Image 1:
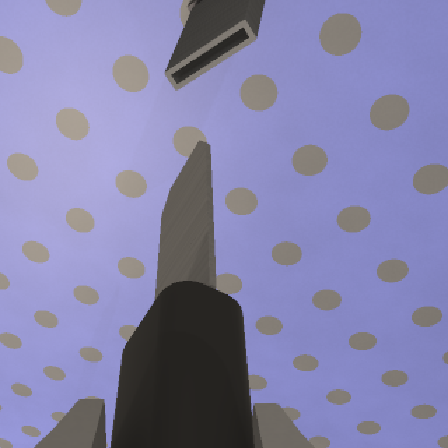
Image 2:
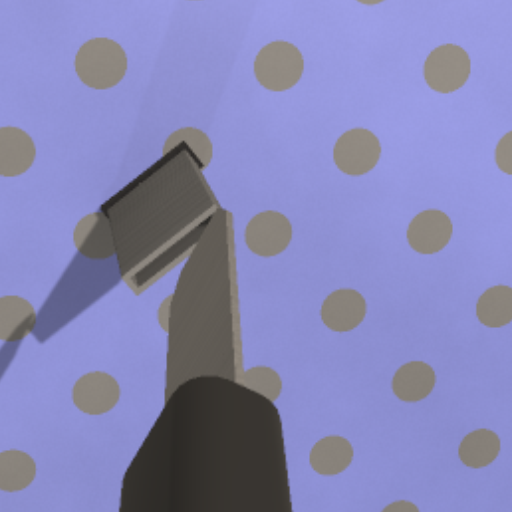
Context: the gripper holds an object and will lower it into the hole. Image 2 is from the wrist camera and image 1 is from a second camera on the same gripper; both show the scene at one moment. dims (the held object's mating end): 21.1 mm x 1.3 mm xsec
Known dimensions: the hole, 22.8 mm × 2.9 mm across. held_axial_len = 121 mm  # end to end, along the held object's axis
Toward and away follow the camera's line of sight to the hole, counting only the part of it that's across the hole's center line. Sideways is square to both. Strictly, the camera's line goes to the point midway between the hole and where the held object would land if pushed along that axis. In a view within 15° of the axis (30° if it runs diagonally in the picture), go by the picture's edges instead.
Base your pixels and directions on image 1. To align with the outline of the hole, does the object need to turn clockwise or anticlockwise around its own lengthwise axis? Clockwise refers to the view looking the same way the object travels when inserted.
Clockwise
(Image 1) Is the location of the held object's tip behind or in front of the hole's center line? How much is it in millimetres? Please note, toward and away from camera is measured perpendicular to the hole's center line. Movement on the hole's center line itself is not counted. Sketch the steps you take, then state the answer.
Image 1: tip at (185, 165), hole at (208, 56)
Image 2: tip at (200, 240), hole at (175, 250)
Let g be the gap along the axis, d the offset away from image 1's camera, and s the offset to the right in image 1
s ≈ 2.7 mm
In image 1 it looks 24.2 mm out along the axis: 0.41 g + 0.91 d - 0.02 s = 24.2
In image 2 it looks -0.1 mm out along the axis: 0.37 g - 0.78 d - 0.51 s = -0.1
Solving: g = 30.6 mm, d = 12.9 mm
Answer: Behind, 12.9 mm
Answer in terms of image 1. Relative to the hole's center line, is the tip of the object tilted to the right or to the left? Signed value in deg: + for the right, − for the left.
-7
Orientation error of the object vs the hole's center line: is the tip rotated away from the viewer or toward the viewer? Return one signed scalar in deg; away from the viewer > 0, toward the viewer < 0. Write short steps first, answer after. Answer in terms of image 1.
If it were straight, the object would be seen about 33° from end-on
It's seen about 26° from end-on
Its back end leans 33 - 26 = 7° toward the viewer, so its tip points away from the viewer
Answer: 7
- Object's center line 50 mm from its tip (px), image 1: (182, 292)
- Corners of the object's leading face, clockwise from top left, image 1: (199, 140), (201, 141), (172, 190), (170, 188)
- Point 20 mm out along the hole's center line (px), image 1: (196, 92)
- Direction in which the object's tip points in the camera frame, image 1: [0.00, -0.68, 0.73]
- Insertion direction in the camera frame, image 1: [0.16, -0.74, 0.66]
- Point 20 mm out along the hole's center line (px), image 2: (189, 286)
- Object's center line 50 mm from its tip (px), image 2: (200, 400)
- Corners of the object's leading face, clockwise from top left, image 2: (217, 207), (220, 208), (183, 272), (180, 271)
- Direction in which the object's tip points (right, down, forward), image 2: [0.00, -0.37, 0.93]
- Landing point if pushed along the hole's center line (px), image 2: (178, 191)
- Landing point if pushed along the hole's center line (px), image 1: (204, 105)
